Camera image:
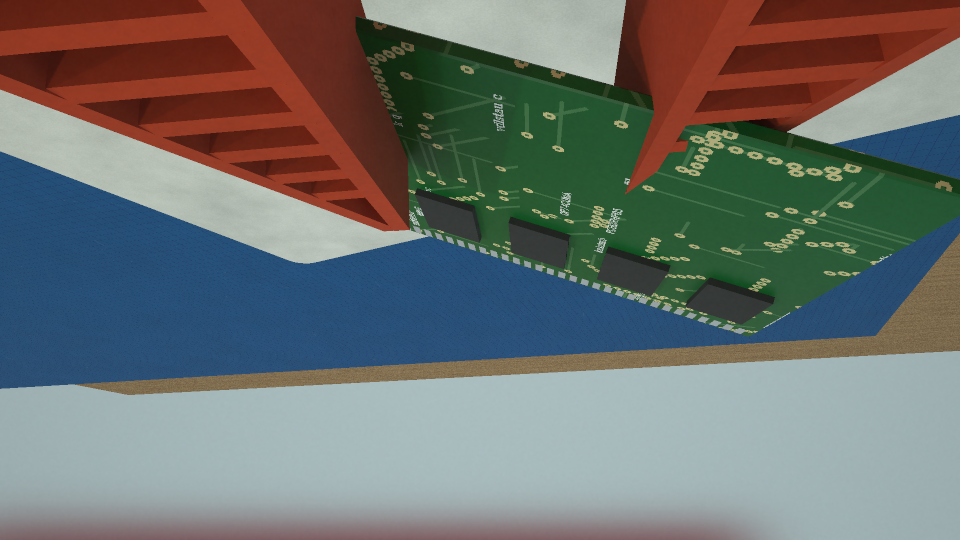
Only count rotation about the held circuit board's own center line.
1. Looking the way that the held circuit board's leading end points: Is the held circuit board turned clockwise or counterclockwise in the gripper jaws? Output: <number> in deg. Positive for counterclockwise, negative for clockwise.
-23
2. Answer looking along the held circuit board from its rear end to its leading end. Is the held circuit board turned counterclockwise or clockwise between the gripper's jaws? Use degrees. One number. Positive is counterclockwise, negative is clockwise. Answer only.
-23
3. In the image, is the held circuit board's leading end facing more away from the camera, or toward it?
away
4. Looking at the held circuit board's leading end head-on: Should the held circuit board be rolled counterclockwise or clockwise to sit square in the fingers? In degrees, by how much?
clockwise, 23°
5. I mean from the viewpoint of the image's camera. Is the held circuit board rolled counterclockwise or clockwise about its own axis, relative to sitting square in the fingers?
clockwise
